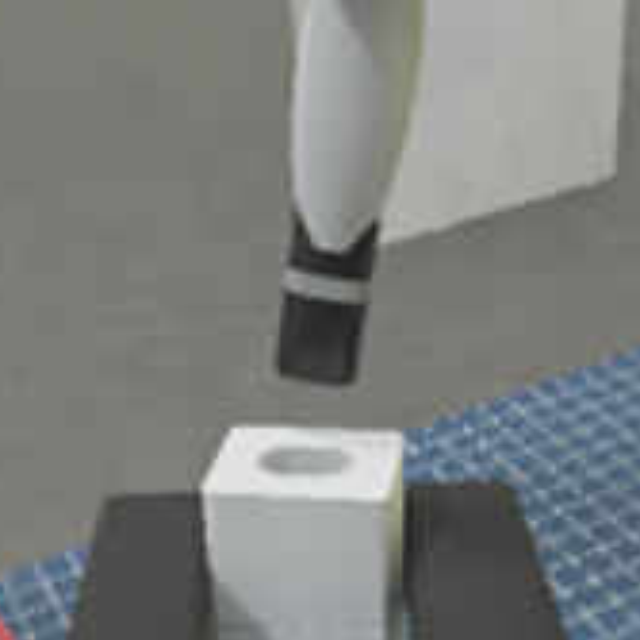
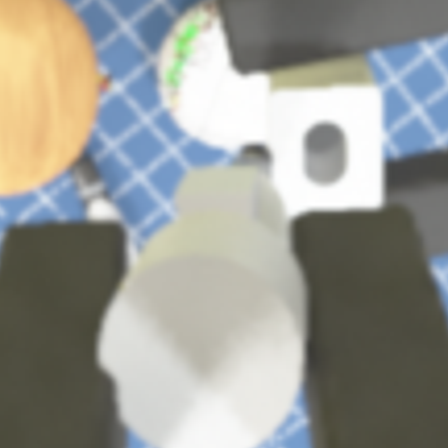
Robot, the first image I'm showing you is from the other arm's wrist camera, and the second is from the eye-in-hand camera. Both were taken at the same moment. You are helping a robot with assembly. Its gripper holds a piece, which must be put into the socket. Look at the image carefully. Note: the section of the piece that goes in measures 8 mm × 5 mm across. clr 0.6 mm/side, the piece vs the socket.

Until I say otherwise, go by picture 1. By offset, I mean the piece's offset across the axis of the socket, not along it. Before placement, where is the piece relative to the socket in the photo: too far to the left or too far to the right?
It's too far to the right.
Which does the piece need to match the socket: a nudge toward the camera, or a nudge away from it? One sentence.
It needs a nudge toward the camera.
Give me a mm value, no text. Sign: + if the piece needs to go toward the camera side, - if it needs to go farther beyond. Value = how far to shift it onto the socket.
8.6
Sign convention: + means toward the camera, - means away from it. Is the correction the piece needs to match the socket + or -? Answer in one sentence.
The correction is +.
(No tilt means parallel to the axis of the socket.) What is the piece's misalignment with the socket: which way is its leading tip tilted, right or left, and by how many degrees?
Left, 10 degrees
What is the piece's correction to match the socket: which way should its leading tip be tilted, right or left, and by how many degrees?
Right, 10 degrees
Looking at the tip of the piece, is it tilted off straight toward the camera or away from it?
Toward
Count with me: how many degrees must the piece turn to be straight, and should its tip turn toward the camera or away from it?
3 degrees, away from the camera.
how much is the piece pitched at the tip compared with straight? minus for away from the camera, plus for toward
+3°
